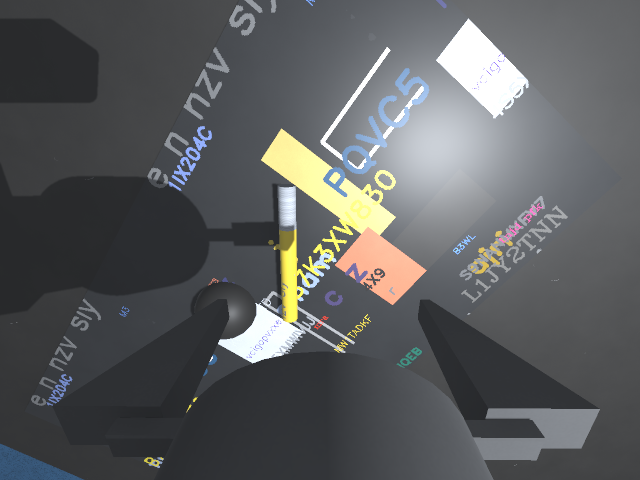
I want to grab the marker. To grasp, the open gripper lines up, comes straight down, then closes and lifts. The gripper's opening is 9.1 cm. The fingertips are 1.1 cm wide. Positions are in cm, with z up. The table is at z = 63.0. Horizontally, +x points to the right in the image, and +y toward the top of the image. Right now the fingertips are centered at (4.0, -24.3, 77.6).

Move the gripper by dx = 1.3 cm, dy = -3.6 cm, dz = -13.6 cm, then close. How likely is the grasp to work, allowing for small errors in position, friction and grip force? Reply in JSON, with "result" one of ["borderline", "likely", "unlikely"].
{"result": "unlikely"}
